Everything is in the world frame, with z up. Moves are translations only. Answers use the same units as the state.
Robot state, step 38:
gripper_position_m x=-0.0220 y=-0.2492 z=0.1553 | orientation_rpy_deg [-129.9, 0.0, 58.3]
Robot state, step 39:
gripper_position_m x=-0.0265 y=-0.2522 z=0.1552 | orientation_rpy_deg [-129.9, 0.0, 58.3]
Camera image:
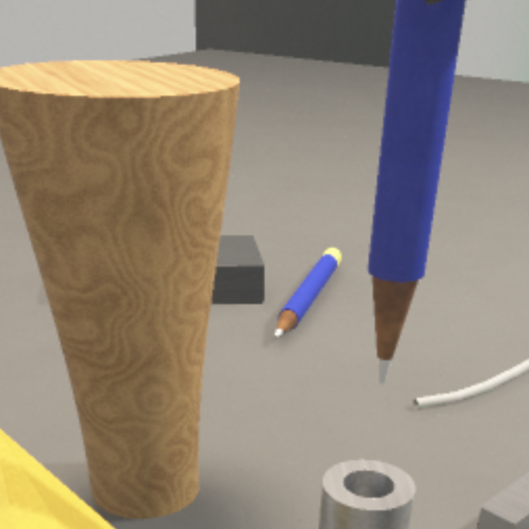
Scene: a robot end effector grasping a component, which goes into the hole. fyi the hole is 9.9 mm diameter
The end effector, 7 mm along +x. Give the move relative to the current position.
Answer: x=0.0070 y=0.0000 z=0.0000

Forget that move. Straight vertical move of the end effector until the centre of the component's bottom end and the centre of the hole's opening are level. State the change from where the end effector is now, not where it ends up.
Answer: x=0.0000 y=0.0000 z=-0.0211
